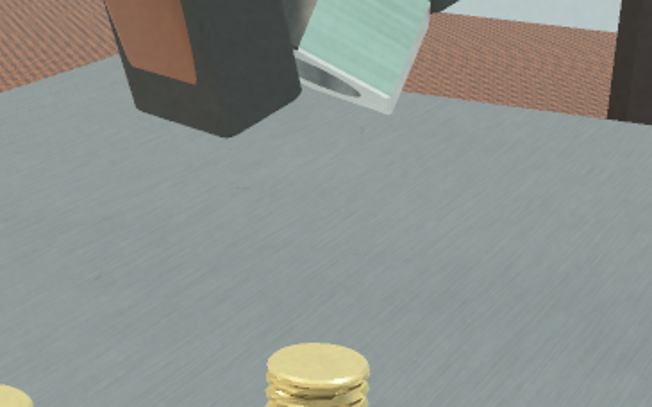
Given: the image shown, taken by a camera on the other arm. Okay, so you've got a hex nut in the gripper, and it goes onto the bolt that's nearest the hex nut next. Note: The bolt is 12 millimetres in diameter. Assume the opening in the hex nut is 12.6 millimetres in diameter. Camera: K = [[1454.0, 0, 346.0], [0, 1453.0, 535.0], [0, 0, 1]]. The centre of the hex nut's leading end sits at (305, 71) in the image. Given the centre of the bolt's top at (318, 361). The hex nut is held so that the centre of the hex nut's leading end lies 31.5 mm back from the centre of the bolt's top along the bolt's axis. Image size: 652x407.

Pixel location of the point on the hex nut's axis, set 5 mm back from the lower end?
(324, 25)

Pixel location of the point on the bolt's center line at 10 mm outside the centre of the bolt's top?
(320, 276)

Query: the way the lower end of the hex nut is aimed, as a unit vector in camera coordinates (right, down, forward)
[-0.40, 0.91, 0.14]

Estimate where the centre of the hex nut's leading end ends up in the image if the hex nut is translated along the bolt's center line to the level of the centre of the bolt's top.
(298, 353)

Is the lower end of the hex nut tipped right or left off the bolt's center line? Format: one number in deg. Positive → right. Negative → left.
-21

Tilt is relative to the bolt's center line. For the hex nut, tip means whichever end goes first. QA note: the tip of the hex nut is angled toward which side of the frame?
Left

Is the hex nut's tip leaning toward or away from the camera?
It's leaning toward the camera.

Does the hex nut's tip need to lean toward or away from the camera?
It needs to lean away from the camera.

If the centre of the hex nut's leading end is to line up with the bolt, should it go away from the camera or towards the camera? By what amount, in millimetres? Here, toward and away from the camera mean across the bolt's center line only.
Towards, 2.2 mm

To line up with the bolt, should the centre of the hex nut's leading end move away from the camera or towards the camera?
Towards
